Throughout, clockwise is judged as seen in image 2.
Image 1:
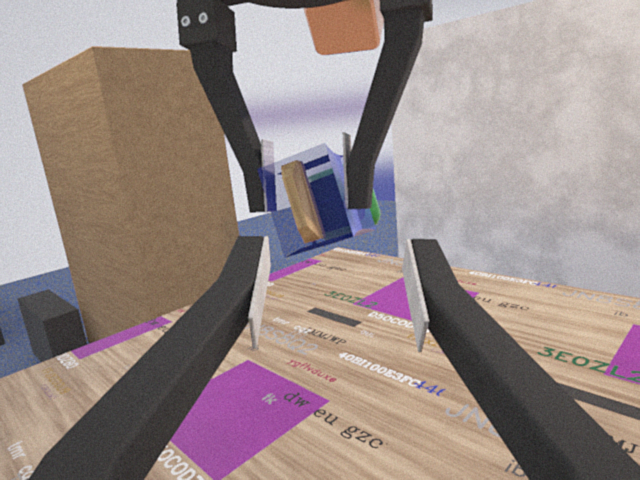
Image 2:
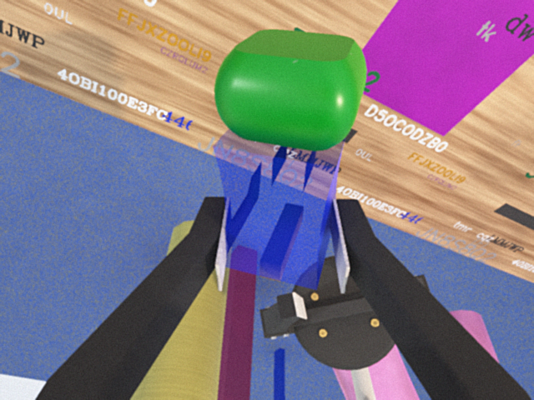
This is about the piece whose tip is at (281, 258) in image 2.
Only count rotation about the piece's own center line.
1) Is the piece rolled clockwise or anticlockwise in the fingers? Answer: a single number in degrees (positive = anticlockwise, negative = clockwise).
-16

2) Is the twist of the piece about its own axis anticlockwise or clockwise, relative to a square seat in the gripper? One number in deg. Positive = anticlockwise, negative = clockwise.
-16
